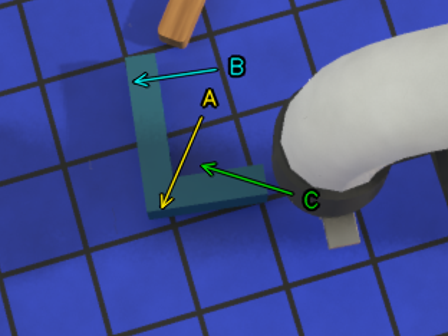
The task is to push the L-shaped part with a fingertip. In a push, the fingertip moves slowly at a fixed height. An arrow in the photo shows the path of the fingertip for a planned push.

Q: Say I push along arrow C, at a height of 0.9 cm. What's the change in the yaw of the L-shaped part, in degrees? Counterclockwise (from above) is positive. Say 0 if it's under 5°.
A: 0
